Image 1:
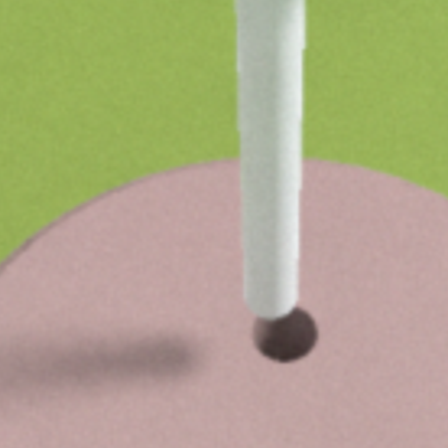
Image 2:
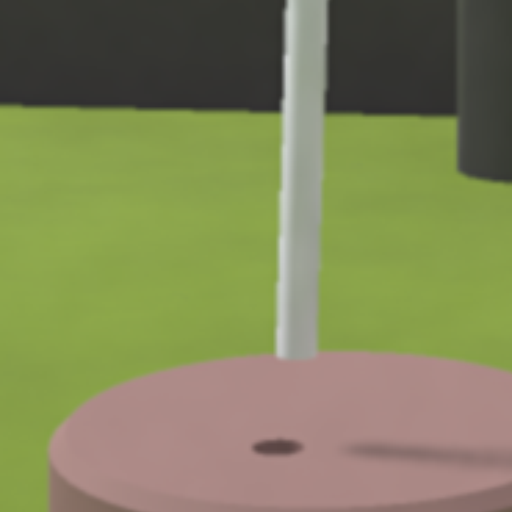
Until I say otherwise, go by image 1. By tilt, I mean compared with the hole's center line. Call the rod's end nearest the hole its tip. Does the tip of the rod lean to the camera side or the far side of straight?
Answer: It leans to the far side, by 3.8°.

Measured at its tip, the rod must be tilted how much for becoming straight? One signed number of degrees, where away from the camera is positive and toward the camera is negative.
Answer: -3.8°

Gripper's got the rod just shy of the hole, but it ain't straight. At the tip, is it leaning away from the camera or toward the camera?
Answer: Away

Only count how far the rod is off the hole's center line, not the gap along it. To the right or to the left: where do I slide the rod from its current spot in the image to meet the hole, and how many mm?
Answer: To the right, 1.2 mm

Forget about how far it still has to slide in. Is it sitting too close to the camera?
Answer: Yes

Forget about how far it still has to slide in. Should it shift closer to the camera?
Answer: No

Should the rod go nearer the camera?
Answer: No
